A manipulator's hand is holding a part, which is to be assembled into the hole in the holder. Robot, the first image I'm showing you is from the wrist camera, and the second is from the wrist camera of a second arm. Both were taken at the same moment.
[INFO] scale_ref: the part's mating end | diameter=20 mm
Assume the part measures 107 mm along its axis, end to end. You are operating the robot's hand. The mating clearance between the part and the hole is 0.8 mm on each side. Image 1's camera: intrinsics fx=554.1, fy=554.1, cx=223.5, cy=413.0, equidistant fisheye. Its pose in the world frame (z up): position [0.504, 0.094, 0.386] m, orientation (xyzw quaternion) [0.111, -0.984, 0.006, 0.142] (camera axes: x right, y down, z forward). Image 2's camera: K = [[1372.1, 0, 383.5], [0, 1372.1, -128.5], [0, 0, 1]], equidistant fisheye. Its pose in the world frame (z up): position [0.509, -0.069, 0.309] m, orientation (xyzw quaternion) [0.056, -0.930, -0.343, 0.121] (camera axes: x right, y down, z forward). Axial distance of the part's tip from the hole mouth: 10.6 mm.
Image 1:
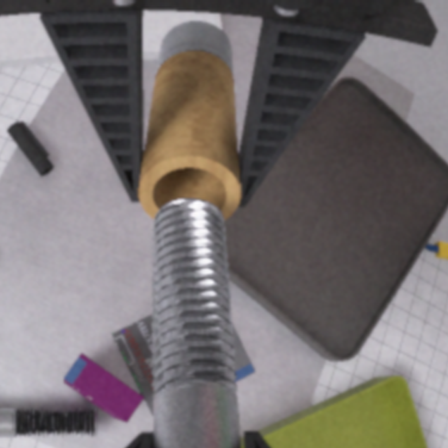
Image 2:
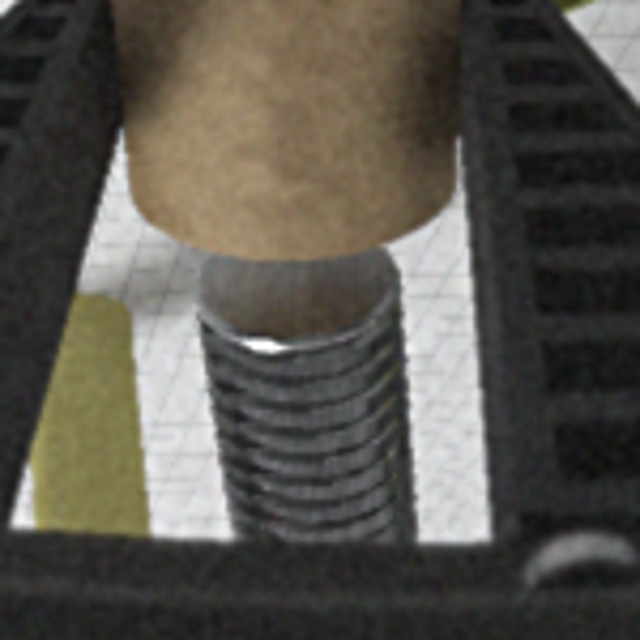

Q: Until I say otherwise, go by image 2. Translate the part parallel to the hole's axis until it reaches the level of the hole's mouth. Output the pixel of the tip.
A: (292, 176)
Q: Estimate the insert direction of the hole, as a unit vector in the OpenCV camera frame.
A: [0.00, -0.97, -0.26]
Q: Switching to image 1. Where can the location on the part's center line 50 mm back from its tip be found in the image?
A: (194, 383)
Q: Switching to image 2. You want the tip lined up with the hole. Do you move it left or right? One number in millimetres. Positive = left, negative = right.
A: 0.0
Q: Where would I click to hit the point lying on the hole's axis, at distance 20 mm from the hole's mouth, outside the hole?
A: (299, 358)
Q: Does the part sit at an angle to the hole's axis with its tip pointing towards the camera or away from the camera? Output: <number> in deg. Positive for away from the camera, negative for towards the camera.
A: -4
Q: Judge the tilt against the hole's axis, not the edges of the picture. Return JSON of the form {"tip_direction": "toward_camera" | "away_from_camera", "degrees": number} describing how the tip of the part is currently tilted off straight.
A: {"tip_direction": "toward_camera", "degrees": 4}
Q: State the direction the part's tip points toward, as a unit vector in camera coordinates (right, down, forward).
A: [-0.06, -0.95, -0.32]
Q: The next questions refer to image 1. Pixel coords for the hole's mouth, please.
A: (189, 195)
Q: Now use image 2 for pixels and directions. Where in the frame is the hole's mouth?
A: (292, 176)
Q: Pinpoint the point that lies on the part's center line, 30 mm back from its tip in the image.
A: (322, 504)
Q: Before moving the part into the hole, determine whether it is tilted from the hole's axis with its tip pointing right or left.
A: Left
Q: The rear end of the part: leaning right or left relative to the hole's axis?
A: Right
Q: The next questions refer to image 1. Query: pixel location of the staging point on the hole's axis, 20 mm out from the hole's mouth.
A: (187, 244)
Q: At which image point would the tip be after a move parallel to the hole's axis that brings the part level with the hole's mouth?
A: (189, 195)
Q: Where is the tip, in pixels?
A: (188, 220)
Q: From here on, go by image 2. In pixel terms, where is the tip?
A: (296, 276)
